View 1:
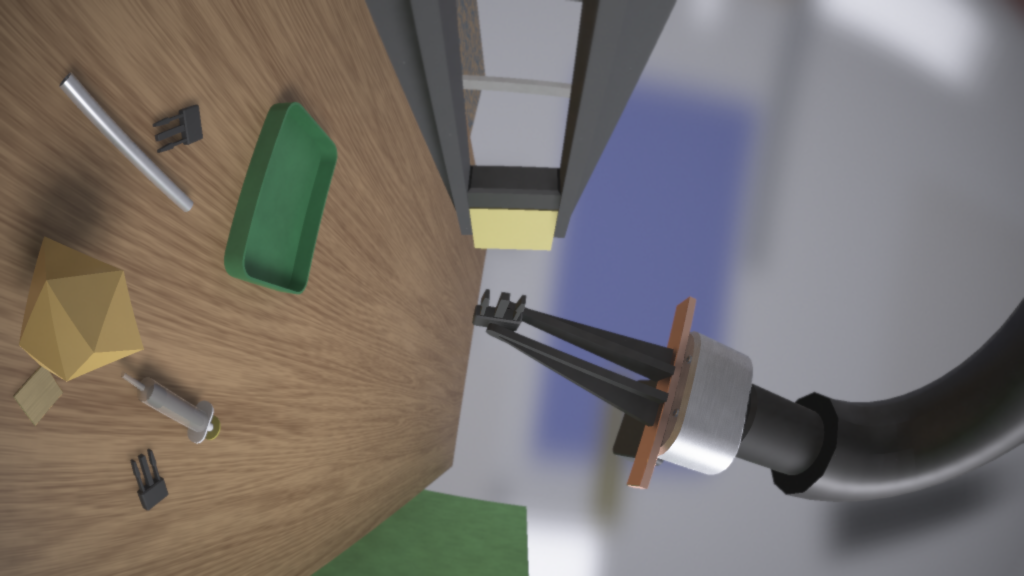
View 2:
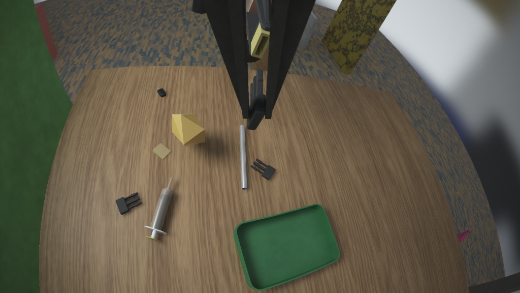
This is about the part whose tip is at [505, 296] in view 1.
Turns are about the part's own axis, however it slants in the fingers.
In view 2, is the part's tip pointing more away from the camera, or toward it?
Away
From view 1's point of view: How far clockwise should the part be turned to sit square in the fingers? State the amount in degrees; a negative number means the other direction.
16
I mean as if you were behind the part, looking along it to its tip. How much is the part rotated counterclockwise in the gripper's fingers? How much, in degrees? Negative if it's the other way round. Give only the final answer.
-16
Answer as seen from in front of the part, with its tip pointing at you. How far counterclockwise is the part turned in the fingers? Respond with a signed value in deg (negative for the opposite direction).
16
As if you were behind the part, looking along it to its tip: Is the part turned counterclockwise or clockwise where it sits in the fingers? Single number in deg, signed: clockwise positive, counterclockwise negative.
16
